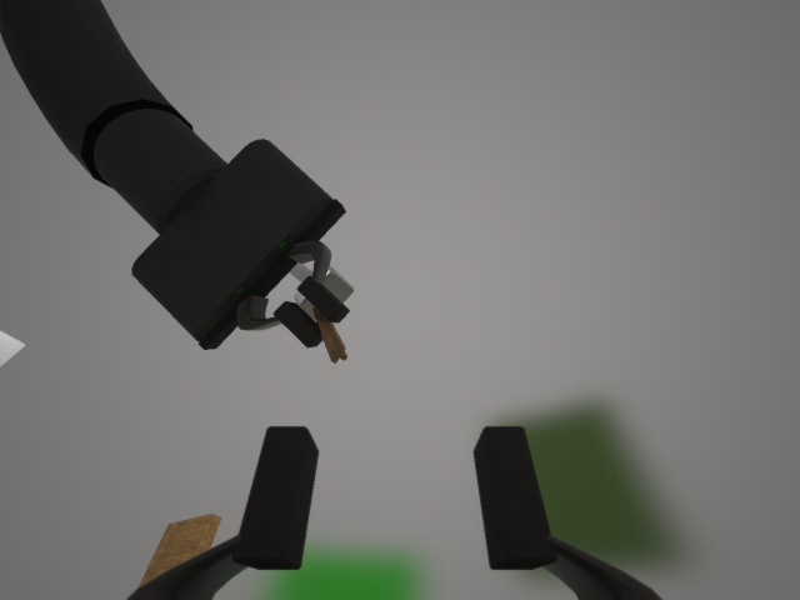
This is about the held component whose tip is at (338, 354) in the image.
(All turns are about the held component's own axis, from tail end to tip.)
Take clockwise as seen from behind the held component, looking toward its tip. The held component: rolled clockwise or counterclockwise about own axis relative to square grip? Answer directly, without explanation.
clockwise

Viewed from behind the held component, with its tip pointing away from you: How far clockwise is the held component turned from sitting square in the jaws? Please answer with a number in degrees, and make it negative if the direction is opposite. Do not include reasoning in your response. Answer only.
10
